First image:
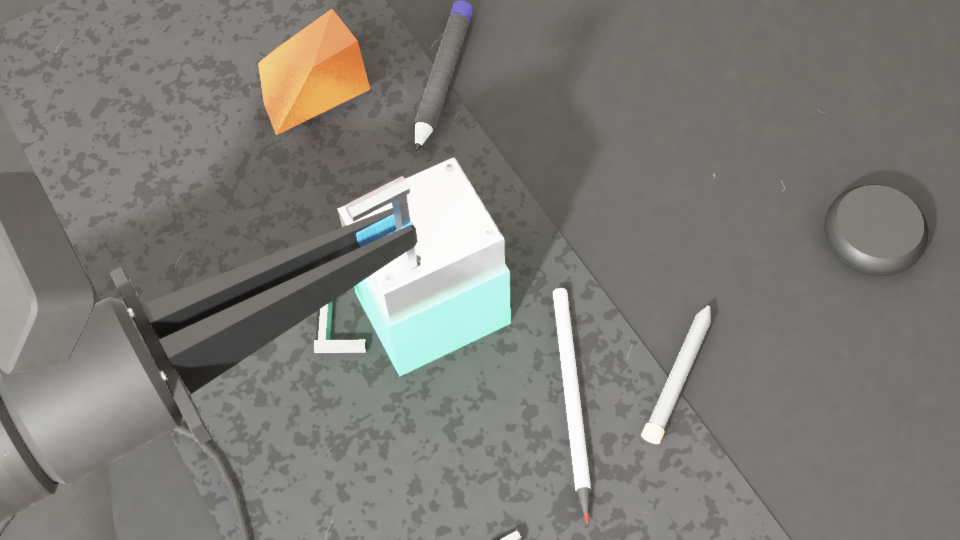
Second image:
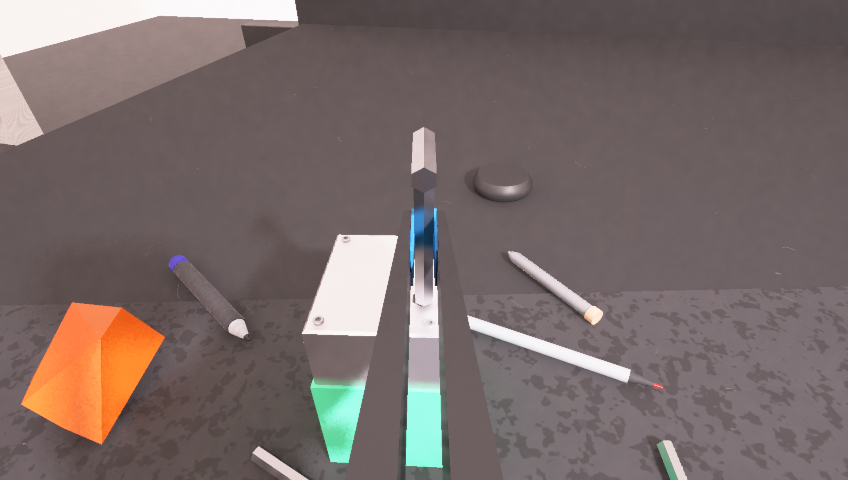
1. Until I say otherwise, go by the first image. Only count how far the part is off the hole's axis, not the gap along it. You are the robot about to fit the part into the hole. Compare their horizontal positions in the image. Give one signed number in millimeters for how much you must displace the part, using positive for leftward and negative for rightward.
-1.7 mm

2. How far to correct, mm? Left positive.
-1.7 mm

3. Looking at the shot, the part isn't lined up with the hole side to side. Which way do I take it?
Right

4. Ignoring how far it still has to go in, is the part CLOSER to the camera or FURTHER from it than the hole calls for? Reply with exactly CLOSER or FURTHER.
CLOSER

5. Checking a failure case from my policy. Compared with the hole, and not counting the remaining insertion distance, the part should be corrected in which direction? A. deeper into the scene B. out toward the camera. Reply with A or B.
A

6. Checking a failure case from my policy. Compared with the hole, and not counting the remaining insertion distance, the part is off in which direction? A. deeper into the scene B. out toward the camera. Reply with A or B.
B
